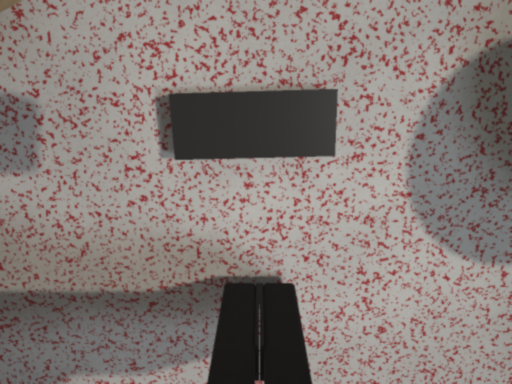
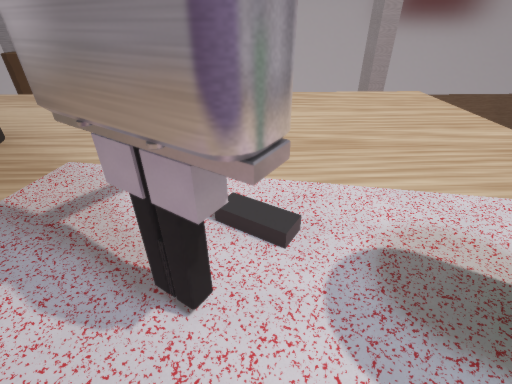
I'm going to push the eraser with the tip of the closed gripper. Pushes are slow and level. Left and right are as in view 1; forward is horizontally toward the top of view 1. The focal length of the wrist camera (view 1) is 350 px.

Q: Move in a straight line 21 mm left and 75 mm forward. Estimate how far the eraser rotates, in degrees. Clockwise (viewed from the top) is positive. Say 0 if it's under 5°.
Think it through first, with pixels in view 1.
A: The push goes from (259, 298) to (194, 92).
In view 1, it goes mostly up.
The center of mass is at (254, 123).
The push's line passes left of the center of mass.
Pushing up, left of the center of mass, turns it clockwise.
Answer: 43
